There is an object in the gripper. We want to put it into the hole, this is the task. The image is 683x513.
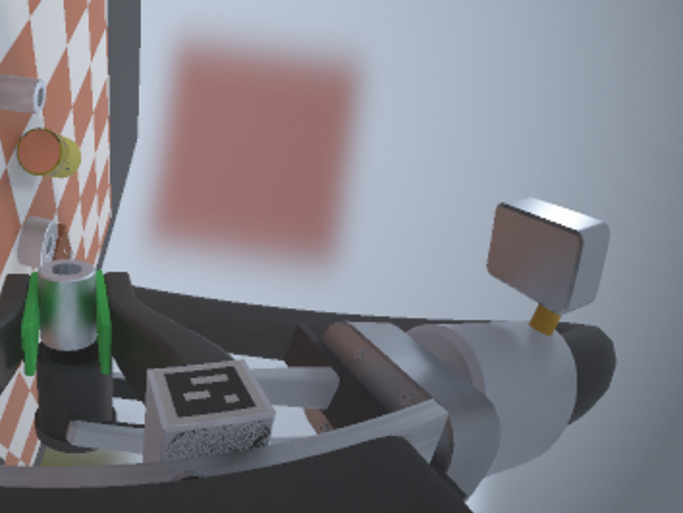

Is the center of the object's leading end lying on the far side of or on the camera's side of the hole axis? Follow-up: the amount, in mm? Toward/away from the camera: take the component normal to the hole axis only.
Far side, 2.4 mm
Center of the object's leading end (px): [68, 336]
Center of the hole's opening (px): [73, 349]
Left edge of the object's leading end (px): [40, 336]
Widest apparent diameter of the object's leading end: 56 px
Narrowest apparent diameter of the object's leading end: 27 px
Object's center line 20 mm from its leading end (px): [66, 275]
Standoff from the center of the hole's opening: 3.2 mm
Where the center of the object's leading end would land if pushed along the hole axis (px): [68, 345]
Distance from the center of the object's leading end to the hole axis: 2.7 mm
